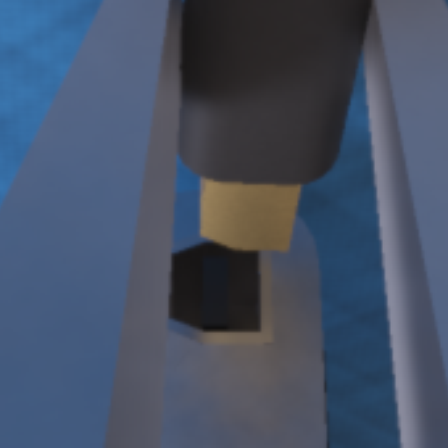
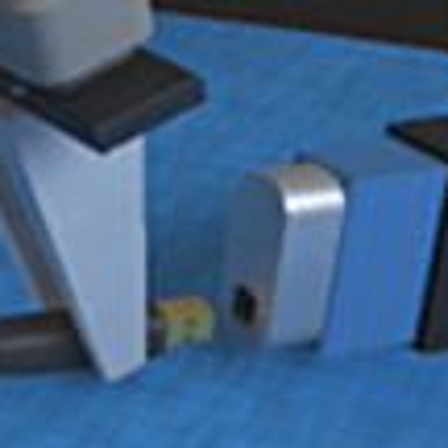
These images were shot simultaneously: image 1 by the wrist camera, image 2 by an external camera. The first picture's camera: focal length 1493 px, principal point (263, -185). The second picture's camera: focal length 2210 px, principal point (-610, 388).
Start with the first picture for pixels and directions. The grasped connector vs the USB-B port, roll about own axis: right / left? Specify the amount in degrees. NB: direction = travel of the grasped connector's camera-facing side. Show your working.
Across its tip, its midline runs from (200, 207) to (286, 210)
Matched to the USB-B port, that would run from (200, 207) to (286, 210)
So it's rolled about 0°
Final answer: 0°
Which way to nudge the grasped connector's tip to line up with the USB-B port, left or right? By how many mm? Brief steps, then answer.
Tip at (243, 208), USB-B port at (215, 285)
Gap along the axis ≈ 7.4 mm
Pushed straight in, it lands at (242, 253)
Its miss has a component of 27.5 px right
Scale that way ≈ 11.47 px/mm
Offset = 27.5 / 11.47 = 2.4 mm
Final answer: 2.4 mm left
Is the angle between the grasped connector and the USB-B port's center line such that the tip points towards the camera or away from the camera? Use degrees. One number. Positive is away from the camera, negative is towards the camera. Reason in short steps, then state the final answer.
Tip at (243, 208)
20 mm back along its center line: (265, 64)
If it were straight, that would be at (246, 68)
The difference has a component of 4.5 px away from the camera
At about 10.93 px/mm, that's 4.5 / 10.93 = 0.4 mm
Its back end leans asin(0.4 / 20) = 1° that way, so its tip points towards the camera
Final answer: -1
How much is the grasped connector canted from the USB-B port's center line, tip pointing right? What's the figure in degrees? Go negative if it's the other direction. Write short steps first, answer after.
Tip at (243, 208)
20 mm back along its center line: (265, 64)
If it were straight, that would be at (246, 68)
The difference has a component of 19.0 px right
At about 13.29 px/mm, that's 19.0 / 13.29 = 1.4 mm
Its back end leans asin(1.4 / 20) = 4° that way, so its tip points left
Final answer: -4
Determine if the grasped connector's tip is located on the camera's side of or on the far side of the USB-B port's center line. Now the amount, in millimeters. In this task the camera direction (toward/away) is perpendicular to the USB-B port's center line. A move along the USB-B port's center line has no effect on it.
3.1 mm to the far side
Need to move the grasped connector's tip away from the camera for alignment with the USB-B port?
no
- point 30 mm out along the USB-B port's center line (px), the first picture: (213, 82)
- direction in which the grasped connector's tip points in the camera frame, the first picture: [-0.09, 0.72, 0.68]
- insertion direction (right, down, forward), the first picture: [-0.02, 0.71, 0.70]
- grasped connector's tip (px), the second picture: (205, 319)
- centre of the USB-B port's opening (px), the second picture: (244, 306)
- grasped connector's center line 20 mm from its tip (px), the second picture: (118, 331)
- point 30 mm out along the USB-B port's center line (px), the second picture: (119, 326)
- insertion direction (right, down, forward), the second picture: [0.96, -0.15, 0.22]
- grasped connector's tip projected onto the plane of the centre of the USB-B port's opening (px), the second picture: (235, 314)
